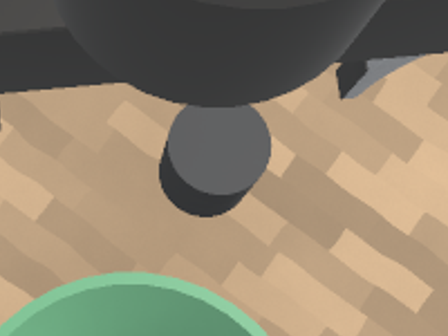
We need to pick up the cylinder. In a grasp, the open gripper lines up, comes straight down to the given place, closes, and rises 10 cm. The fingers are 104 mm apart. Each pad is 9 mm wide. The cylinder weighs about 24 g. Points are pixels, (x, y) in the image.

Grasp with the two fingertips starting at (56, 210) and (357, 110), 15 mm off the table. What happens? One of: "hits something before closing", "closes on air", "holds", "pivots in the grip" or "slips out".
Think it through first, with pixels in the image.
Way in: clear.
The fingers overlap it by 19 mm from their tips.
Width at the pads: 30 mm
Once gripped, the pads press on it head-on.
Weight: about 24 g
Center of mass: (211, 159), 1 mm horizontally from the middle of where it's gripped
The pads can hold that.
Answer: holds
